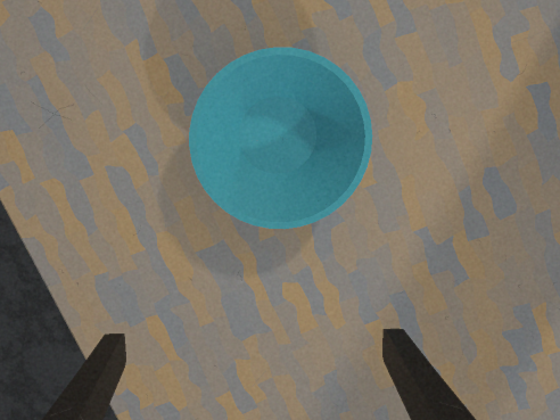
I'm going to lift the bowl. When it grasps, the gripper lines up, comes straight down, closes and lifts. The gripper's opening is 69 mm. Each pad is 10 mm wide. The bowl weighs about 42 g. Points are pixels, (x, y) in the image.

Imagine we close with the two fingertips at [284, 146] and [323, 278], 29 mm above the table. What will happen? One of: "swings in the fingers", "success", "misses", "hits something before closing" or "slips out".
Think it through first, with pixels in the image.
Way in: clear.
Between the pads: nothing. They close 3 mm short of it.
Answer: misses
